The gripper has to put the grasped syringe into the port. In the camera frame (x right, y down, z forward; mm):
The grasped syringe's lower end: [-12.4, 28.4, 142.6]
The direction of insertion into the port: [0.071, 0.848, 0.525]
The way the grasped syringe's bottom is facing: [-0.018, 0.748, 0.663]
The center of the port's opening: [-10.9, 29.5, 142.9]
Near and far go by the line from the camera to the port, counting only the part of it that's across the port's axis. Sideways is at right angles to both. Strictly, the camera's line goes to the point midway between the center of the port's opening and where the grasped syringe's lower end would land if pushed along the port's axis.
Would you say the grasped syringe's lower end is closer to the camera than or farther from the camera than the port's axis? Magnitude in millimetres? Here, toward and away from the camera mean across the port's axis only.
0.5 mm farther

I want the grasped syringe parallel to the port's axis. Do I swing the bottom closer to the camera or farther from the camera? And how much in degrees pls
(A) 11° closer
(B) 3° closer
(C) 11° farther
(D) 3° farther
A

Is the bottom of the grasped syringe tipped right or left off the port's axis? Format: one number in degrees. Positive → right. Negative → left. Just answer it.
-3

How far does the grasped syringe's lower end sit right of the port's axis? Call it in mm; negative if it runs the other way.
-1.3
